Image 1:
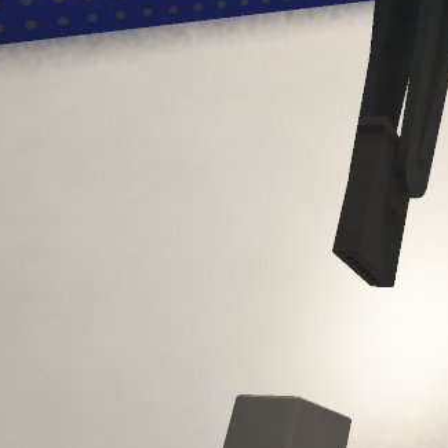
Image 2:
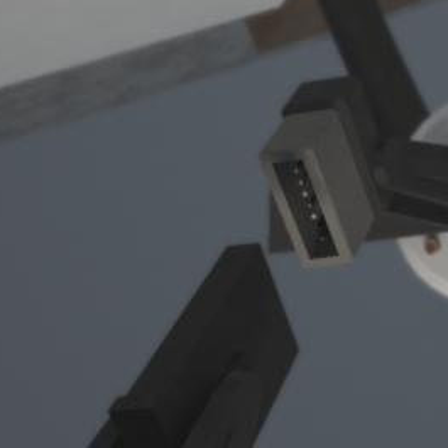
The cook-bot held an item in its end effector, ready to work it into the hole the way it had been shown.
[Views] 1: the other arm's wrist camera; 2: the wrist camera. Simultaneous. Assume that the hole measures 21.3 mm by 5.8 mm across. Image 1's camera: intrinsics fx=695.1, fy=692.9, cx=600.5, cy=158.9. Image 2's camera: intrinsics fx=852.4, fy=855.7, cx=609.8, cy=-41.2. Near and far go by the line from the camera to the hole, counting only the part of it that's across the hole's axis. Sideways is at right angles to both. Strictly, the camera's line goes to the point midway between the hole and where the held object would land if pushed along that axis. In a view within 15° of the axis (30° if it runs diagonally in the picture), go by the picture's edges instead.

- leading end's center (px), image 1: [364, 271]
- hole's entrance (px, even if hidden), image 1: [299, 407]
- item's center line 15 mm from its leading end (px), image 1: [378, 201]
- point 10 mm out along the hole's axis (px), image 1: [312, 348]
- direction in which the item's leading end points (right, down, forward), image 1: [-0.03, 0.88, -0.46]
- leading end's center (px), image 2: [265, 297]
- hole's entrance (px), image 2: [306, 210]
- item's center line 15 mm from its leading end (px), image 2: [217, 381]
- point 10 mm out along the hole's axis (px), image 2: [283, 249]
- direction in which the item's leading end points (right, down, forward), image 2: [0.05, -0.37, 0.93]
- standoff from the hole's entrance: 25.8 mm
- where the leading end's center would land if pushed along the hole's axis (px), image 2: [326, 189]
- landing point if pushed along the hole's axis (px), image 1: [337, 411]
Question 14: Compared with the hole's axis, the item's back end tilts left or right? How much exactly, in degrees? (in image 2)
0 degrees
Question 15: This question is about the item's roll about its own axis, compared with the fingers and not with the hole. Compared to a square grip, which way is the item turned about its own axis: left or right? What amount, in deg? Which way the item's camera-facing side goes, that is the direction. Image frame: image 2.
10 degrees left
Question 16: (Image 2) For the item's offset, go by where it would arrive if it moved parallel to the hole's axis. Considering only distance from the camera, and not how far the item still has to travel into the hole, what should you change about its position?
Move it farther from the camera
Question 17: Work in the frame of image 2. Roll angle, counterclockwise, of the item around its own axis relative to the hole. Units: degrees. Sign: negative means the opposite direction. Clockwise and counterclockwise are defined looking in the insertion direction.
-2
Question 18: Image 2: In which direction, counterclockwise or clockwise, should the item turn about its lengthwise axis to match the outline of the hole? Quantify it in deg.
2 degrees counterclockwise
